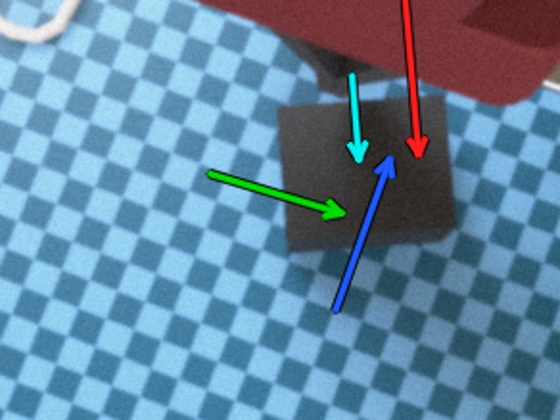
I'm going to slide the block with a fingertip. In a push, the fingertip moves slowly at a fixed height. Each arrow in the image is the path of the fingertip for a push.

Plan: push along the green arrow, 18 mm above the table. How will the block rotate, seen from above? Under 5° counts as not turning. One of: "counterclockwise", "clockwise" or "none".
counterclockwise
